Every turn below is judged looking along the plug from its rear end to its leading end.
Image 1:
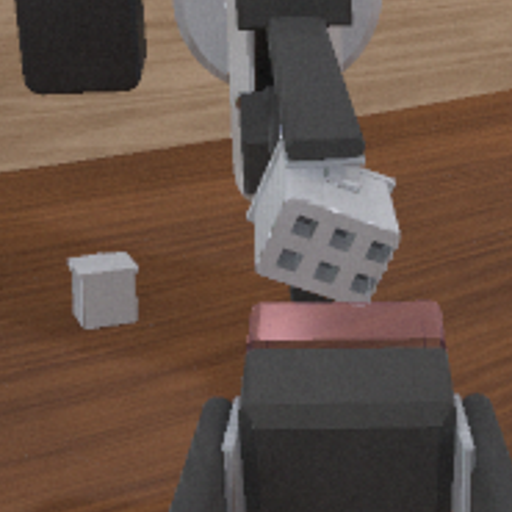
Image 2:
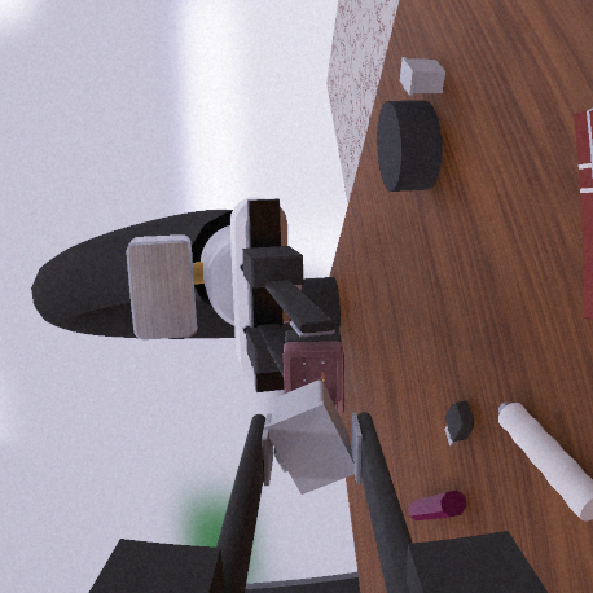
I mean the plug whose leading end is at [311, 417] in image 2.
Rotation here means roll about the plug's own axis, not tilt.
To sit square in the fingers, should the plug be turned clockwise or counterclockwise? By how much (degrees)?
clockwise, 24°

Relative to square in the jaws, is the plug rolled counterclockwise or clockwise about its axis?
counterclockwise
